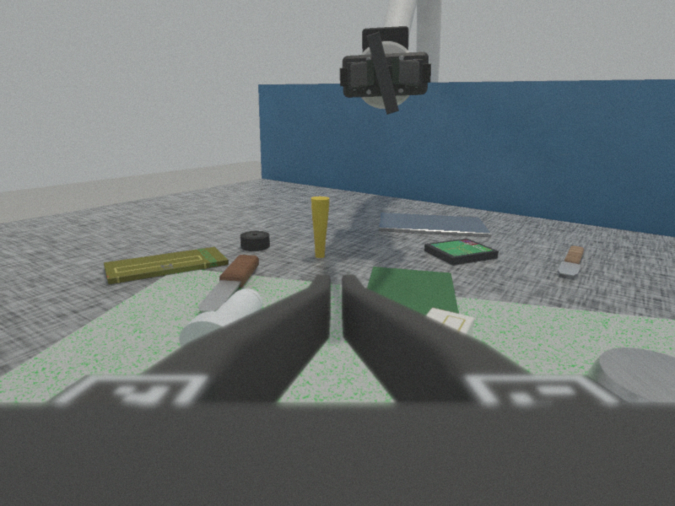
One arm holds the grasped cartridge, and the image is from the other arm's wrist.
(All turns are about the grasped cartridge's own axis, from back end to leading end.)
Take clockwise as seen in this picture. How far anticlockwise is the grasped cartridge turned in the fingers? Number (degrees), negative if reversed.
+15
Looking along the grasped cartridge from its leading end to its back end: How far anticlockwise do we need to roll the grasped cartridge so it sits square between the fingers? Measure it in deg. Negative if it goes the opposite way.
-15
